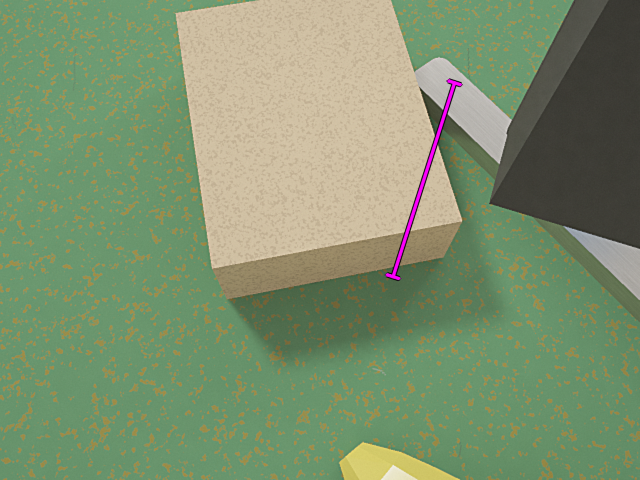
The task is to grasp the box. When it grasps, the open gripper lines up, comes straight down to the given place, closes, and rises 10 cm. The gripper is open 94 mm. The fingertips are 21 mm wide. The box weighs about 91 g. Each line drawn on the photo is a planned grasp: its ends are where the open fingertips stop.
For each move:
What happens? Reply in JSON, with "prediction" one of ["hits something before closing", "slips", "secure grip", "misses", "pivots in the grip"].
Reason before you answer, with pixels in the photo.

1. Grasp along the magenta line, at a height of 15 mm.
Open fingertips: [393, 276] and [454, 82]
Way in: clear.
The fingers overlap it by 21 mm from their tips.
They meet a corner or a slope.
That's too steep for friction to hold.
Answer: {"prediction": "slips"}
